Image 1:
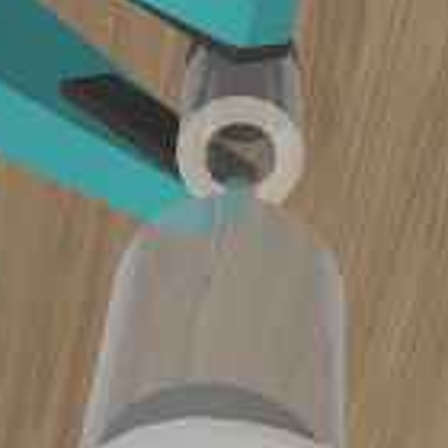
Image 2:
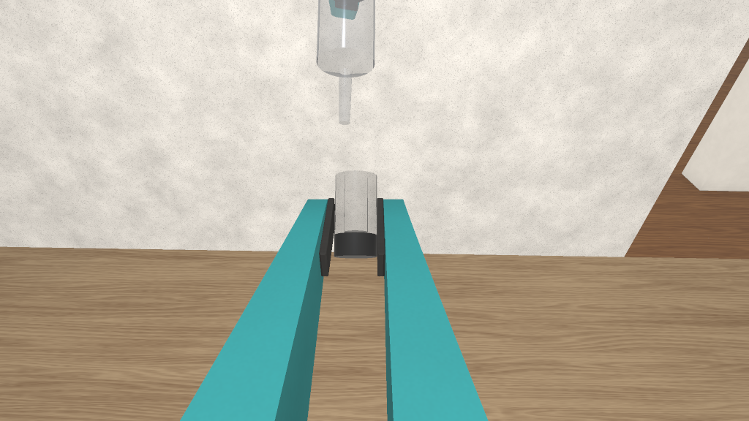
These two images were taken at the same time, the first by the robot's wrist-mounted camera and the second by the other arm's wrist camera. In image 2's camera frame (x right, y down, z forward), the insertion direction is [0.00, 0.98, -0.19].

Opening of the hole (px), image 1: (240, 156)
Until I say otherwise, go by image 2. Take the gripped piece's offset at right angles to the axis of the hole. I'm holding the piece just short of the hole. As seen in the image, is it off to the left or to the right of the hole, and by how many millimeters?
To the left, 4 mm
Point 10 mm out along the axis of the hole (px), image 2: (356, 147)
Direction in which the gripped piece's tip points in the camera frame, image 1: [0.03, -0.57, 0.82]
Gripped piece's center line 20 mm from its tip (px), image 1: (230, 289)
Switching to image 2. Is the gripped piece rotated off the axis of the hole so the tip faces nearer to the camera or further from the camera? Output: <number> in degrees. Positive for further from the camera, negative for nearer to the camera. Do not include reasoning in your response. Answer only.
2
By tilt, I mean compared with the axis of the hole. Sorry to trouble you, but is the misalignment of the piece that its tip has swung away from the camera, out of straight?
Yes
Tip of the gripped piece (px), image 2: (344, 123)
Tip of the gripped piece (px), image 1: (239, 194)
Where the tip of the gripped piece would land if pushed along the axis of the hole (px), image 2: (343, 175)
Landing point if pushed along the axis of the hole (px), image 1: (241, 120)
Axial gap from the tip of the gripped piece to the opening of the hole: 19 mm
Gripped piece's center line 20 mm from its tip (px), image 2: (345, 68)
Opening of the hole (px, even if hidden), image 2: (356, 176)
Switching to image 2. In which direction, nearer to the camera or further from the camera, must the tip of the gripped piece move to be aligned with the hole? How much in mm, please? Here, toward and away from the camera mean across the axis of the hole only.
1 mm further
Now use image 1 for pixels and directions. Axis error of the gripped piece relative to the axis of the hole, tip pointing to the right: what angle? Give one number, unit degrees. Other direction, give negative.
2
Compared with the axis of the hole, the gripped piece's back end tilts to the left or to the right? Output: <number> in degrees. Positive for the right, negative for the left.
-2
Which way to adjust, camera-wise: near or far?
Far.
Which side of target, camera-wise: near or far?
Near.
